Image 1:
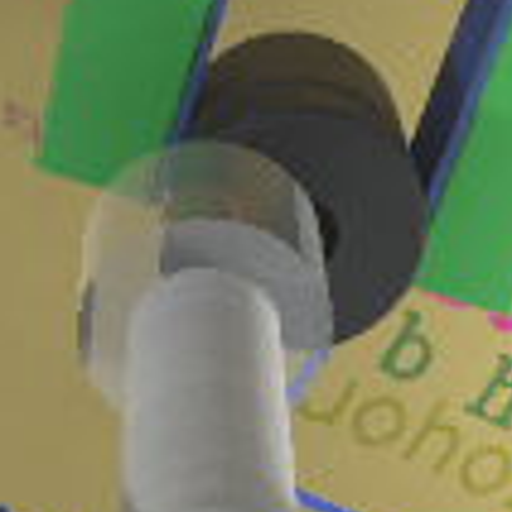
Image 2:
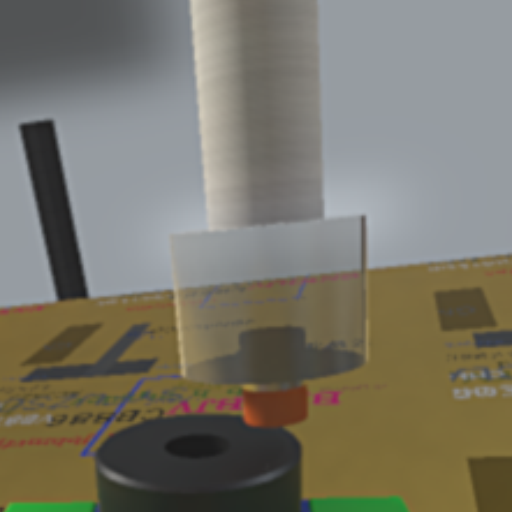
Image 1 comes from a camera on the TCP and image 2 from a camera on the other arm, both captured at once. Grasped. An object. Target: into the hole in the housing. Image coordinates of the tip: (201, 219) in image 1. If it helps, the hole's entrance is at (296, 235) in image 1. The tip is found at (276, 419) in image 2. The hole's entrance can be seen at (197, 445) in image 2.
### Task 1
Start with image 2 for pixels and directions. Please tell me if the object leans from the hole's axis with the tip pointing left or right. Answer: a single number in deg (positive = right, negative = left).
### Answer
+3
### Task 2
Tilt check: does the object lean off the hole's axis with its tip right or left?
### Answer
Right
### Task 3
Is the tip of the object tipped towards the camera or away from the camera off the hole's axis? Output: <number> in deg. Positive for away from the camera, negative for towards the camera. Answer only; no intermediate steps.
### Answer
-5
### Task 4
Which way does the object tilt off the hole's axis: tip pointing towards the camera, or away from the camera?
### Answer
Towards
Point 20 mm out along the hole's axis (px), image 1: (307, 344)
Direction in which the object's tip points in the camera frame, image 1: [0.00, -0.60, 0.80]
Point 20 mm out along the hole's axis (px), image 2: (188, 222)
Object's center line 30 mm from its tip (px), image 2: (256, 54)
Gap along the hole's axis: 2.4 mm
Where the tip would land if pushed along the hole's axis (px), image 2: (276, 443)
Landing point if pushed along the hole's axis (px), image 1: (202, 208)
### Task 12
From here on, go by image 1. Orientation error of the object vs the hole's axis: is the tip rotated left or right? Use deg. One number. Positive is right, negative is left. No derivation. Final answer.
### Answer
-1
